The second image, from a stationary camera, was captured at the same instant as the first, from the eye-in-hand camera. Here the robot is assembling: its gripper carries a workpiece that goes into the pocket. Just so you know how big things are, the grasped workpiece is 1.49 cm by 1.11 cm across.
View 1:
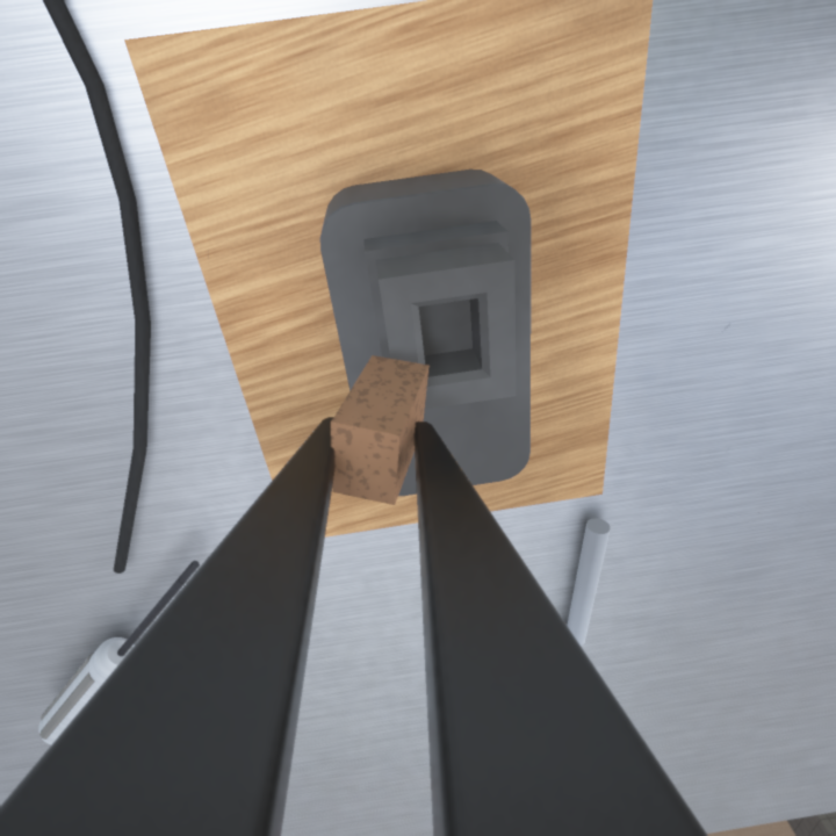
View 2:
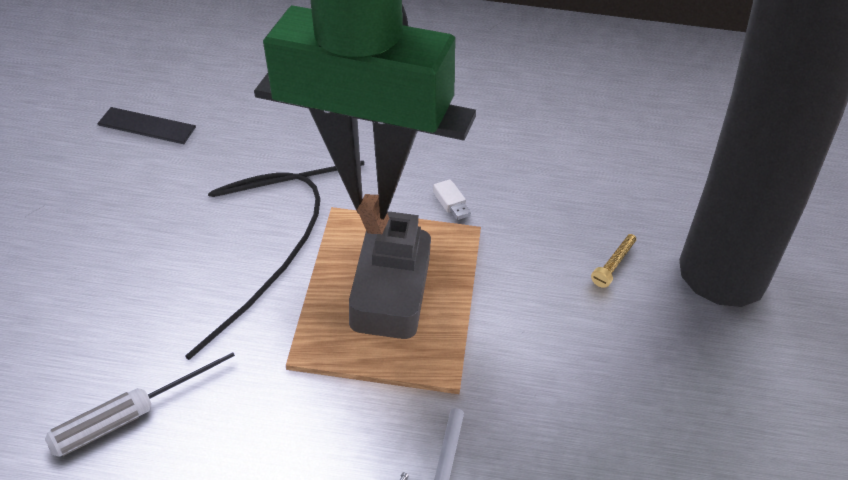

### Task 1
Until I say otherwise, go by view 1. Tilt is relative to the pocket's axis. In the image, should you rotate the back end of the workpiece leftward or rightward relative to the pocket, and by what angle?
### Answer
Rightward, 18°
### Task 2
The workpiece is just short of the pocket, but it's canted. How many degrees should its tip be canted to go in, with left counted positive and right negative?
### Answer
+18°
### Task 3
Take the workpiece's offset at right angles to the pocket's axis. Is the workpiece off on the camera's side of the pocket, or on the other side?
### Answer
the other side
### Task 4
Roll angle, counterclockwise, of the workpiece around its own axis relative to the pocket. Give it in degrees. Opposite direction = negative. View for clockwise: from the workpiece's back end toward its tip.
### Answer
-11
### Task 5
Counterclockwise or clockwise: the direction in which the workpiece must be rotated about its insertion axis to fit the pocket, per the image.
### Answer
counterclockwise
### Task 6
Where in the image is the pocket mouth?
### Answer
(452, 342)
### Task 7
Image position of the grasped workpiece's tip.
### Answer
(398, 393)
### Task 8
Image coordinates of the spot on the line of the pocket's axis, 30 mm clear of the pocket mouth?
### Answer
(483, 422)
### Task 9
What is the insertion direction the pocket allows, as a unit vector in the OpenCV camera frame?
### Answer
[-0.10, -0.53, 0.84]
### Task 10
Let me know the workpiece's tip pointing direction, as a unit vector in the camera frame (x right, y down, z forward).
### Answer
[0.21, -0.55, 0.81]
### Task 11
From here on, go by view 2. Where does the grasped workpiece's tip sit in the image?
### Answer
(378, 226)
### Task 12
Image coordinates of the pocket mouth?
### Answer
(397, 227)
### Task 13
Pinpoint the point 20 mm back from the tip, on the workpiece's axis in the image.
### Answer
(369, 205)
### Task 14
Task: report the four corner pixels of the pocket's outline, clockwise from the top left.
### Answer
(390, 218), (407, 220), (404, 236), (387, 234)
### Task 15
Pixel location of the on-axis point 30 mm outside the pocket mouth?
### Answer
(398, 196)
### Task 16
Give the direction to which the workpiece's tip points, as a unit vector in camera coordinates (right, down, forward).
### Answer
[0.26, 0.69, 0.67]
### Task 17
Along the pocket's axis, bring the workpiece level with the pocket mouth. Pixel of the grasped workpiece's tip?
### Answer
(378, 232)
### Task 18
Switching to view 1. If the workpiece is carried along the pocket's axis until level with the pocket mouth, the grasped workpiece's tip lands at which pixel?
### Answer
(396, 379)
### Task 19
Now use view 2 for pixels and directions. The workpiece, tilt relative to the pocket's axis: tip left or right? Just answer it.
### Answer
Right
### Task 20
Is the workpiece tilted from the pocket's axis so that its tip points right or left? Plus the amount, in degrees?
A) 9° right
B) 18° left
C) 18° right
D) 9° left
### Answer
C
